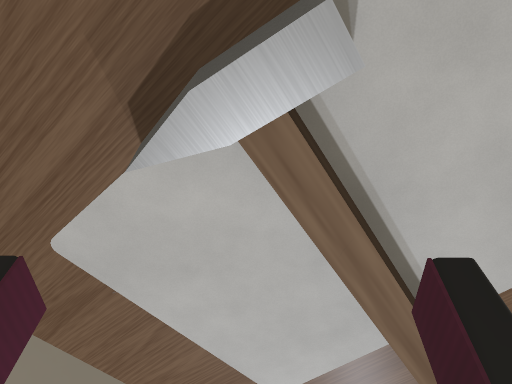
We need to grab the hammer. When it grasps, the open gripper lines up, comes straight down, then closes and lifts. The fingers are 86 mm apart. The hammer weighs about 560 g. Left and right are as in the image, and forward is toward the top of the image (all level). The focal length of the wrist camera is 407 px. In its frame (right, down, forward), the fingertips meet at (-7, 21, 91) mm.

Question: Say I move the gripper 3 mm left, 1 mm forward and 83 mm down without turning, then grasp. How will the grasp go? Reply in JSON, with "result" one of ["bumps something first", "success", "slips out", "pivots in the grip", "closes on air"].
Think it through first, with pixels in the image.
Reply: Open fingertips: (127, 126) and (346, 125)
Their height above the table: 30 mm
Way in: clear.
Between the pads: nothing. They close 3 mm short of it.
Answer: {"result": "closes on air"}
